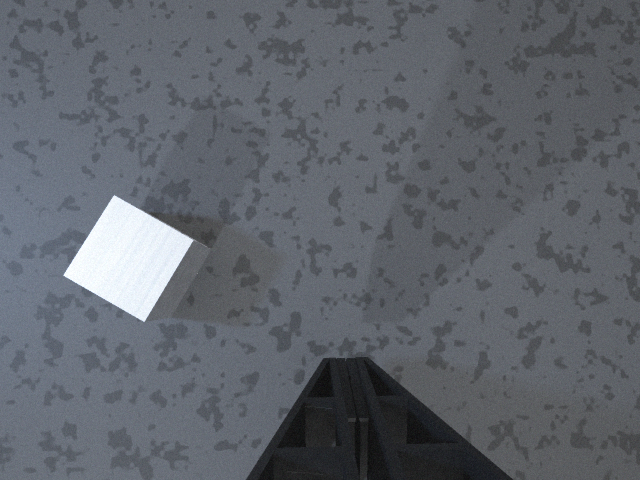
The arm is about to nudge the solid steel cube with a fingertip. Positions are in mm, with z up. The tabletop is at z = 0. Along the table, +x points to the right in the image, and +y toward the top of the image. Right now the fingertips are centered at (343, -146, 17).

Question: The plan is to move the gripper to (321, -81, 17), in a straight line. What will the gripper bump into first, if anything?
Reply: Nothing

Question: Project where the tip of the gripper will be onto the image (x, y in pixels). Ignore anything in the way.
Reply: (261, 141)

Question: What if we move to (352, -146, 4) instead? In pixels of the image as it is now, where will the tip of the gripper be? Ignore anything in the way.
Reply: (371, 374)

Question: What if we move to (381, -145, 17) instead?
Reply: (488, 376)
